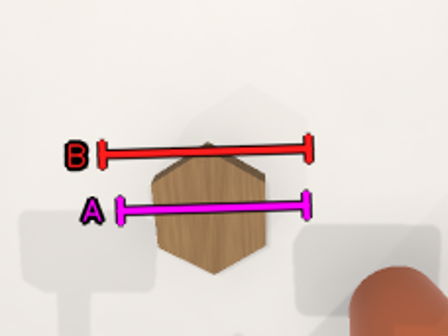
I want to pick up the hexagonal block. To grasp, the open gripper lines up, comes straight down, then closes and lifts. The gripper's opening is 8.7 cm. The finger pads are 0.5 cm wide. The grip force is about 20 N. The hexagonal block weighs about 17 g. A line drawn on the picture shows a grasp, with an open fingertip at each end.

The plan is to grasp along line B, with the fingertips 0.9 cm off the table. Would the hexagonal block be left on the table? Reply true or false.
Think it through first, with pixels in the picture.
Open fingertips: (102, 154) and (308, 148)
Way in: clear.
The fingers overlap it by 0.5 cm from their tips.
They meet a corner or a slope.
That's too steep for friction to hold.
Answer: true
